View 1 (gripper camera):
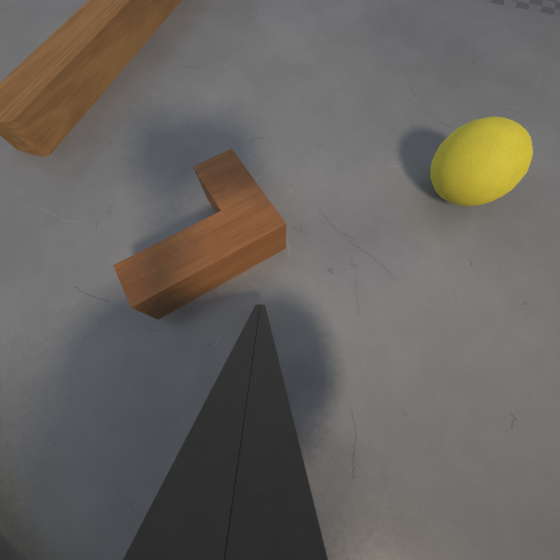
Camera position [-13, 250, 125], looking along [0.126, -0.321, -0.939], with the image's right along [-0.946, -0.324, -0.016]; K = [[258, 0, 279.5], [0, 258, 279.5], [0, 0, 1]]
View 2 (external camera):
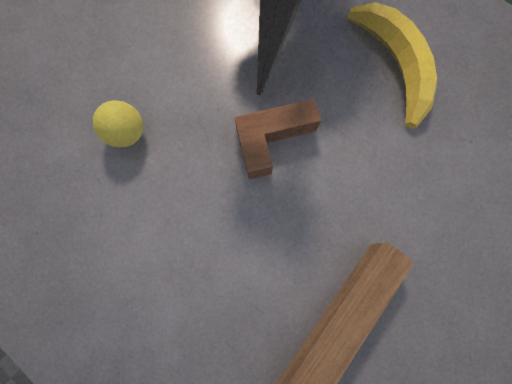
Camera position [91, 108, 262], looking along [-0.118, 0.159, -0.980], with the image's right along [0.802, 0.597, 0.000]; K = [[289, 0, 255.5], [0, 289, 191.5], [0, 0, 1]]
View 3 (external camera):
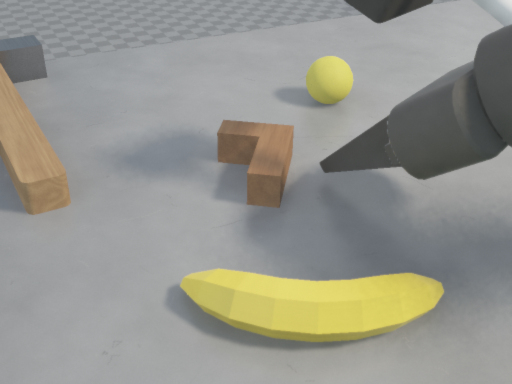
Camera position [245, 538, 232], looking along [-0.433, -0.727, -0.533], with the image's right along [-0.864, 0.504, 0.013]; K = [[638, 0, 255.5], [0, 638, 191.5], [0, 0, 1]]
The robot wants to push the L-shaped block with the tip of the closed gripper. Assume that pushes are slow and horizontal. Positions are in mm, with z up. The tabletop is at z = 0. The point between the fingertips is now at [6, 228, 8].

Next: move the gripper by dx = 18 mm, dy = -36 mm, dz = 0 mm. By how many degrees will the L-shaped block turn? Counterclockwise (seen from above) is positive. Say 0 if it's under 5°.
19

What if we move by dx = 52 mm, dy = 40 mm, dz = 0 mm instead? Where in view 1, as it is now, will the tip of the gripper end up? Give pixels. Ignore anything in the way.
[117, 356]
